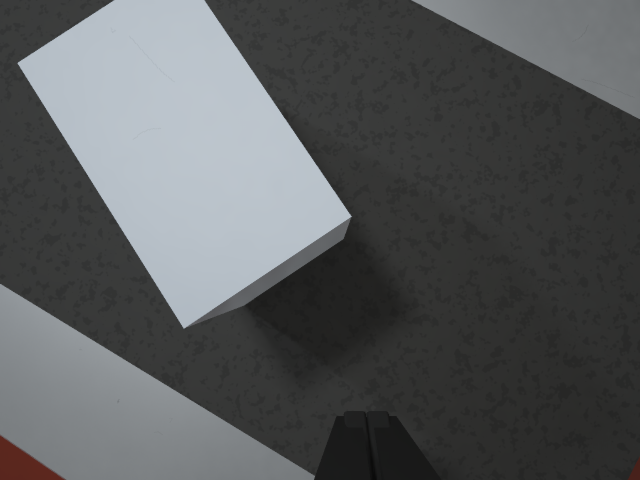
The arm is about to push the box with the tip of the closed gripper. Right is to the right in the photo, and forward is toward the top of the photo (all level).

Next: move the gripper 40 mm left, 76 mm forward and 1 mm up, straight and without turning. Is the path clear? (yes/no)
no

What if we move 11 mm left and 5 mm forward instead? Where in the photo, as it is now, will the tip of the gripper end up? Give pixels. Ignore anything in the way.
(330, 406)

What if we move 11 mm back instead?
(366, 459)

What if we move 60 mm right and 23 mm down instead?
(527, 401)

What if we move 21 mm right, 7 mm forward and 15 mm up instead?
(446, 417)

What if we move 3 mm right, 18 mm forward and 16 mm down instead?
(370, 352)

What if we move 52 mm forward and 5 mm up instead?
(365, 256)
